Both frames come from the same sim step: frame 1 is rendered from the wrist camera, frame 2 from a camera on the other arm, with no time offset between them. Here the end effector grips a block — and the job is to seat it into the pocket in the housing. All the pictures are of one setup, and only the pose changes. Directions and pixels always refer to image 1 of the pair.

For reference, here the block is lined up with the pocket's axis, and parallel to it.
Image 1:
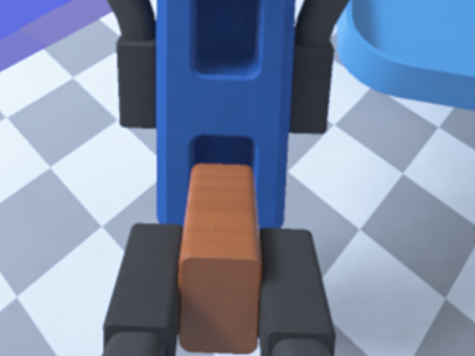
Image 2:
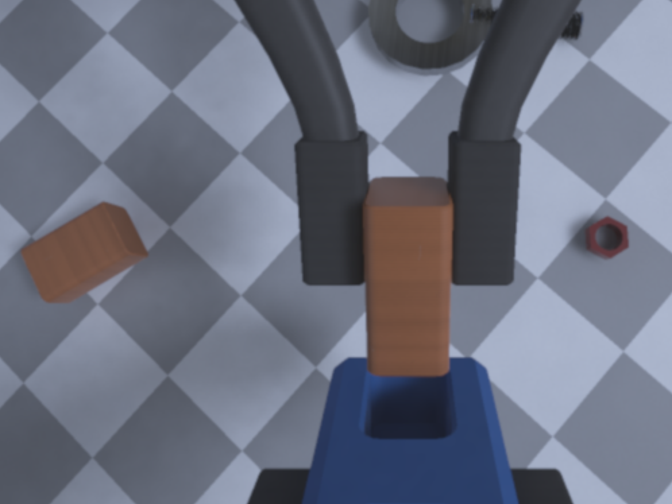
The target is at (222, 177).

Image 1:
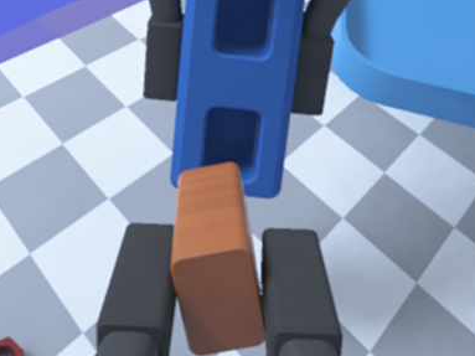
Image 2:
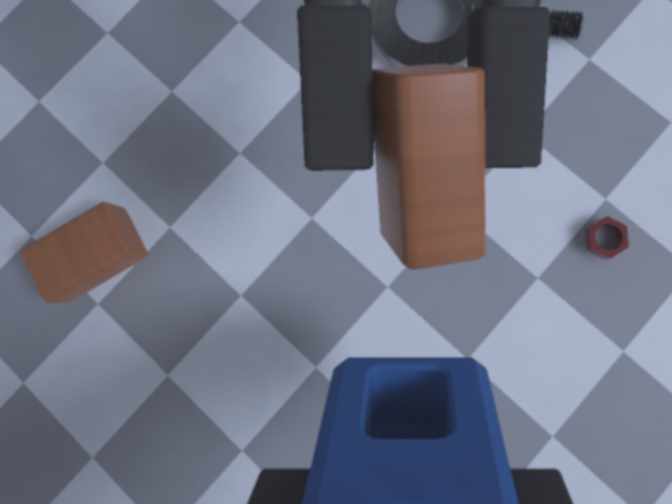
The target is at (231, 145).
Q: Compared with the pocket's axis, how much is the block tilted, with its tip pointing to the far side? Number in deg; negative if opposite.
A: 0
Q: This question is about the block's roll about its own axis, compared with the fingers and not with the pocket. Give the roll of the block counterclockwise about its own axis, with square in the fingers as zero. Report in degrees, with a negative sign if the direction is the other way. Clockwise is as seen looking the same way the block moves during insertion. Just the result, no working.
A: 12
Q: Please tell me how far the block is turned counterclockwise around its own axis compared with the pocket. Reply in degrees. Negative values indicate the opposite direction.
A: 16
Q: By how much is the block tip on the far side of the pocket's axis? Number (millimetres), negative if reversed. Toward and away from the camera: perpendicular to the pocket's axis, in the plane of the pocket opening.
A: -0.1
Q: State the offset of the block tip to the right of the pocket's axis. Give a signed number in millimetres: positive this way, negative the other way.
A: -3.2

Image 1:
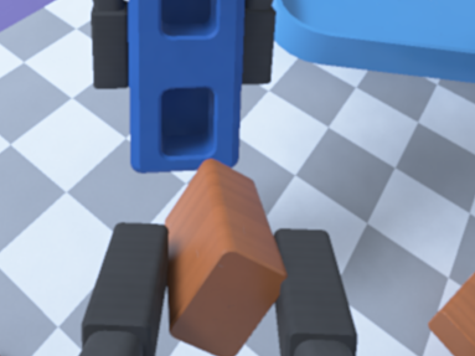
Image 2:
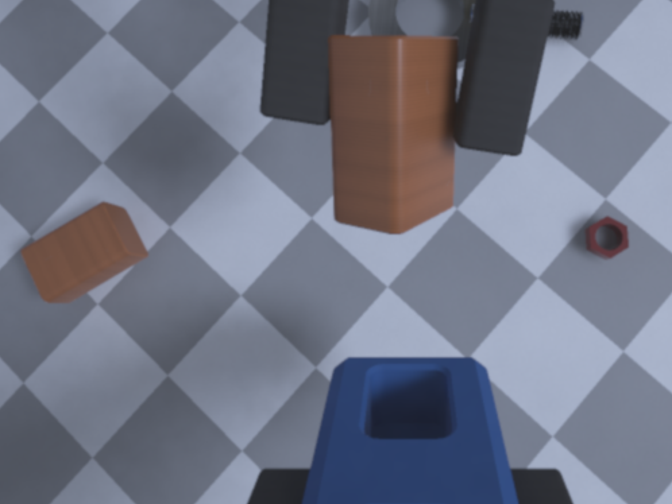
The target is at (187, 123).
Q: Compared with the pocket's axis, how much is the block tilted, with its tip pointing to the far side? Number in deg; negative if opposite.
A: 0
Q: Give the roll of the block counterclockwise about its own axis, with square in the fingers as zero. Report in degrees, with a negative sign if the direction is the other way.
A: -32
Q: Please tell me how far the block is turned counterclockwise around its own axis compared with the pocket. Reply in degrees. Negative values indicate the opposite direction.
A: -32
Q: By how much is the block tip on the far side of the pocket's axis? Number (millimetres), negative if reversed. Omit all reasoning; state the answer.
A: 2.2
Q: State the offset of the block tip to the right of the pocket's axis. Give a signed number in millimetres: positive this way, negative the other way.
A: 1.4

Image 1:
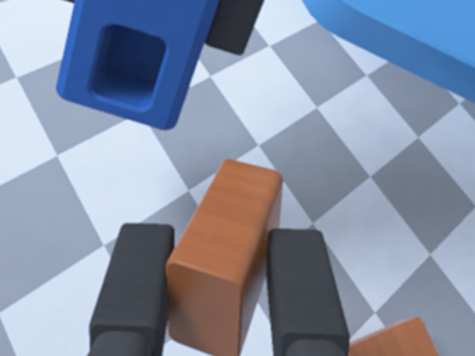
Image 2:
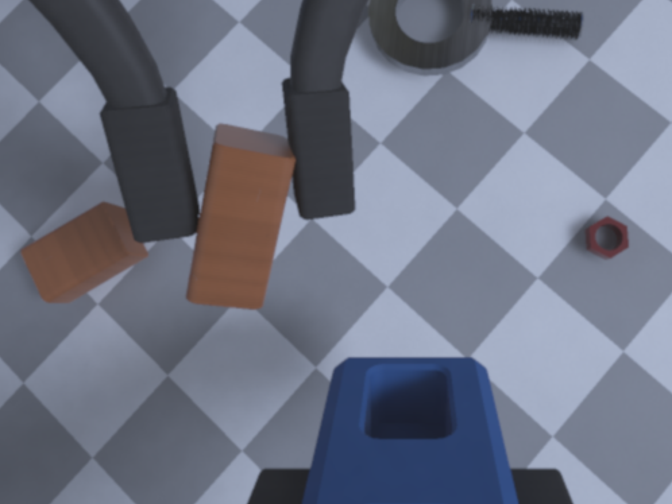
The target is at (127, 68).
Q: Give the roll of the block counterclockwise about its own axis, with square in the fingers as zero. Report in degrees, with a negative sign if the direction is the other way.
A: 0
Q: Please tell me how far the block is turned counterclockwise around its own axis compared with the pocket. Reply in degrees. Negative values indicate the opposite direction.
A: 17
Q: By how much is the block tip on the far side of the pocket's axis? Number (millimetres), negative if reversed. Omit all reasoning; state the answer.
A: 12.0
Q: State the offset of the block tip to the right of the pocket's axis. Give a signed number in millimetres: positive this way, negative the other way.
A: 29.2

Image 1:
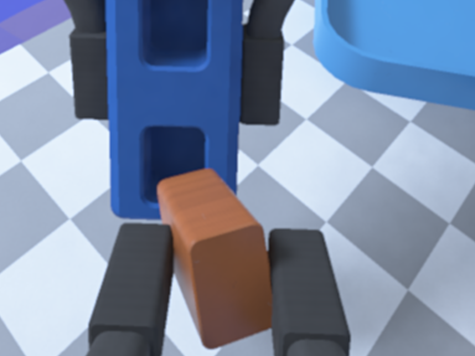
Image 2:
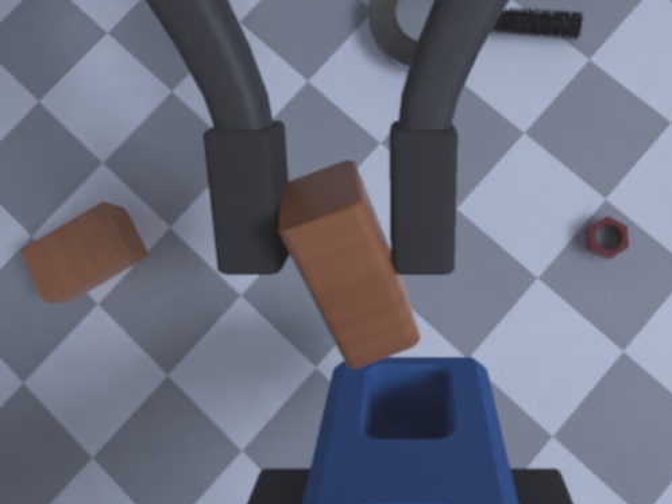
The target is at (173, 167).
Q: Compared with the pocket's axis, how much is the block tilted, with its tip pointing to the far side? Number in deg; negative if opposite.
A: 15
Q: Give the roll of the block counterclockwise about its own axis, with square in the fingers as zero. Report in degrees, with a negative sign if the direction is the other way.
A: 10
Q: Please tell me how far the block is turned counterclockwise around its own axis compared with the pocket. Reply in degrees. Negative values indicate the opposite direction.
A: 8
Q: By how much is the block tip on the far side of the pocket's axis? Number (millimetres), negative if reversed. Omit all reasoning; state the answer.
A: 2.8
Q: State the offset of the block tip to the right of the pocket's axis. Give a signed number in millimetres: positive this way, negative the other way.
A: 5.1

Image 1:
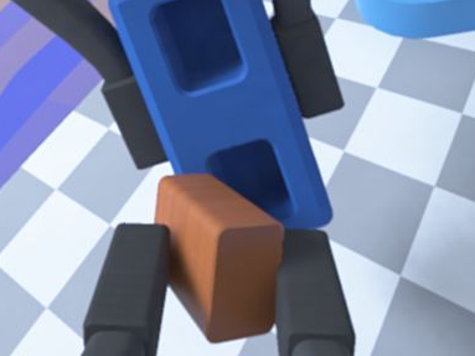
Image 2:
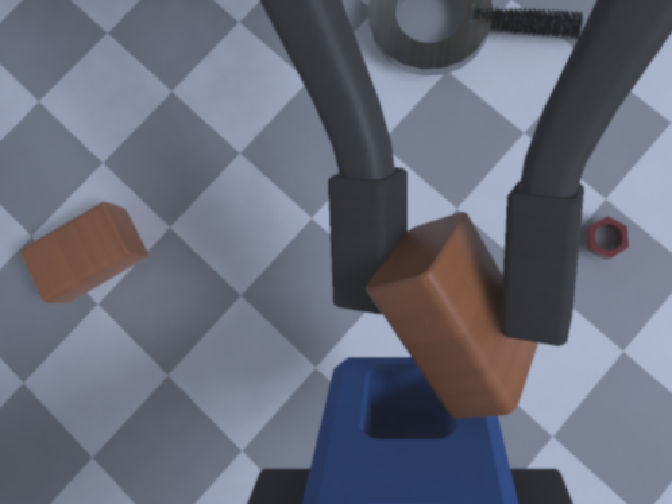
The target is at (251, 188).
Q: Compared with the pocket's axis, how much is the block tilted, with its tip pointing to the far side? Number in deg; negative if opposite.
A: 14
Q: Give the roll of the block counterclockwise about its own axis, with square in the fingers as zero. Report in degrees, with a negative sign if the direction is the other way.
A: -5
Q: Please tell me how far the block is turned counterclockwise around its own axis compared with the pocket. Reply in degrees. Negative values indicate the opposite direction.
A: -28
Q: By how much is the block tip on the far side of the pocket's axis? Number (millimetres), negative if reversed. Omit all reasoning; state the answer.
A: 4.3
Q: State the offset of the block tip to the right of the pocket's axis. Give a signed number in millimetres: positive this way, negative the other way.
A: -13.0
